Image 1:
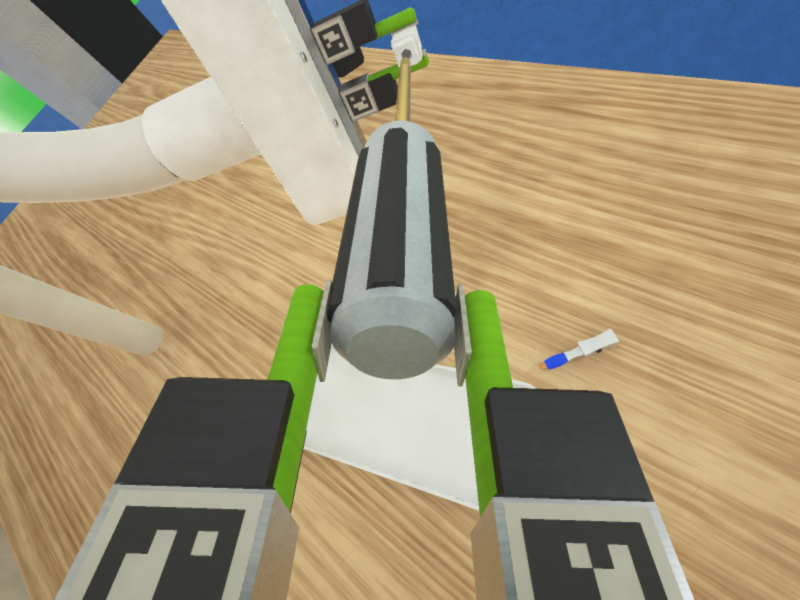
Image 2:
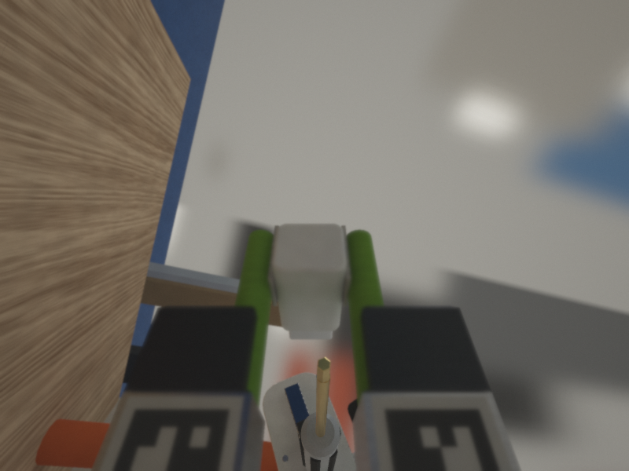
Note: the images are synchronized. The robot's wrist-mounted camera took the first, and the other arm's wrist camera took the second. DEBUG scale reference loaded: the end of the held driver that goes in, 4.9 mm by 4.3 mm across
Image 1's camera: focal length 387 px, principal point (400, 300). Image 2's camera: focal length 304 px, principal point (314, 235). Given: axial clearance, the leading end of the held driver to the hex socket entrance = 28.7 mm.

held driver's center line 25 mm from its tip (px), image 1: (404, 82)
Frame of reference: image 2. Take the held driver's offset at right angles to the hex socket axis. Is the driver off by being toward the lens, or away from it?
Away from the lens, 1.4 mm.
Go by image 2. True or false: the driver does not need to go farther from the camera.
True
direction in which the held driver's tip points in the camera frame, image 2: [0.00, -0.72, -0.70]
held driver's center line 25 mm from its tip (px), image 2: (322, 391)
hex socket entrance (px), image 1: (406, 55)
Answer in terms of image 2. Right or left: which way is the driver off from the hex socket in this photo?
It's off to the right.
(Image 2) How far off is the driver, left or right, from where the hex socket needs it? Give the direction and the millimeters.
4.0 mm right
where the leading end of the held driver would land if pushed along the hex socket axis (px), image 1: (406, 45)
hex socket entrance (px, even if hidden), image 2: (310, 322)
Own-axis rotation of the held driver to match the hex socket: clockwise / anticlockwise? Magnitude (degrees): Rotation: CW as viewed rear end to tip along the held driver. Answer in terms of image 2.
22° anticlockwise
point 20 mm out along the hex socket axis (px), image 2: (311, 356)
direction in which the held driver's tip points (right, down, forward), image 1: [0.02, -0.73, 0.69]
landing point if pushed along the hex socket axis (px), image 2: (326, 318)
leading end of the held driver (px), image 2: (324, 364)
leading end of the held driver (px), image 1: (405, 63)
